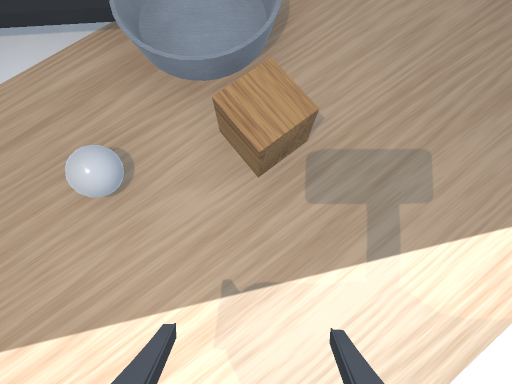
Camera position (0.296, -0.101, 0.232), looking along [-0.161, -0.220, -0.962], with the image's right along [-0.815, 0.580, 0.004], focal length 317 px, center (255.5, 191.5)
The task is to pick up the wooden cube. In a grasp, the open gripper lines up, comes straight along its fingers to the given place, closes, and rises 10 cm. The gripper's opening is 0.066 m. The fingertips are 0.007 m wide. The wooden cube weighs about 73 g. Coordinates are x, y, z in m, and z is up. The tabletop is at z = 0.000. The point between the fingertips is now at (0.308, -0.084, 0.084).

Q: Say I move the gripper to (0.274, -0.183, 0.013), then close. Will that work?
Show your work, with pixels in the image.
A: Open fingertips: (168, 167) and (258, 169)
Their height above the table: 0.013 m
Way in: a finger hits the wooden cube at (258, 166).
Answer: No

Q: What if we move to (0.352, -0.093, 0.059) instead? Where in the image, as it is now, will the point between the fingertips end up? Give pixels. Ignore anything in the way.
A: (169, 364)

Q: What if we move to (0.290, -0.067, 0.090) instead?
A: (313, 342)
